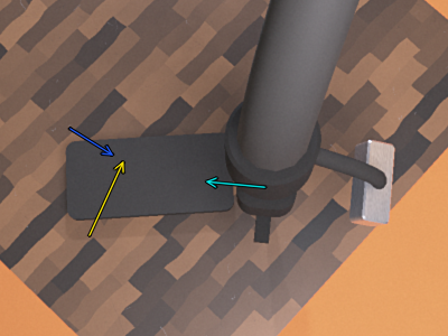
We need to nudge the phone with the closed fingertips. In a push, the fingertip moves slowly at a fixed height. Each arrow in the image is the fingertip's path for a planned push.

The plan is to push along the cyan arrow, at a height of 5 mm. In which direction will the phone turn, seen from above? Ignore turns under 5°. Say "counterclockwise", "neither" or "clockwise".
neither
